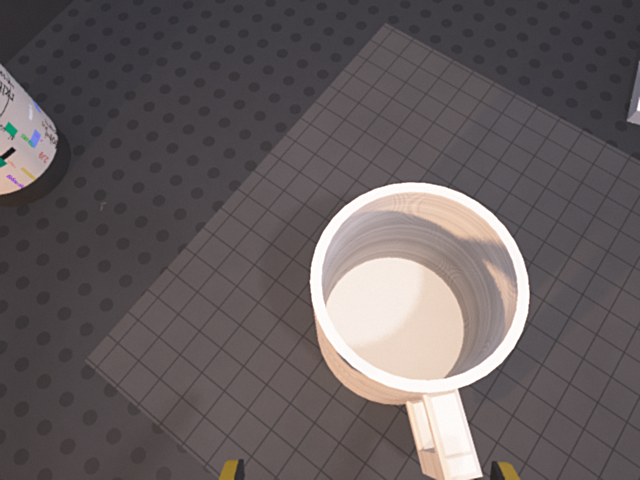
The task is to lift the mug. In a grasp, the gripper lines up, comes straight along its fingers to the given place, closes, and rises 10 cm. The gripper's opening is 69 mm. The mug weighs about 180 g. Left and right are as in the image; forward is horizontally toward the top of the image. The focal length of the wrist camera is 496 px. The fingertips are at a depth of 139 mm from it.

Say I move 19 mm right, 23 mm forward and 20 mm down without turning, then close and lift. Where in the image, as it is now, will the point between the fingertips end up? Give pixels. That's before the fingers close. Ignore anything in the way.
[416, 389]

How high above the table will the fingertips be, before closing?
70 mm

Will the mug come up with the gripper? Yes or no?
No

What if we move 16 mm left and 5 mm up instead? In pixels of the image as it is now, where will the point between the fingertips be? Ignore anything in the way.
[310, 469]

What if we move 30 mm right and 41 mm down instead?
[442, 460]
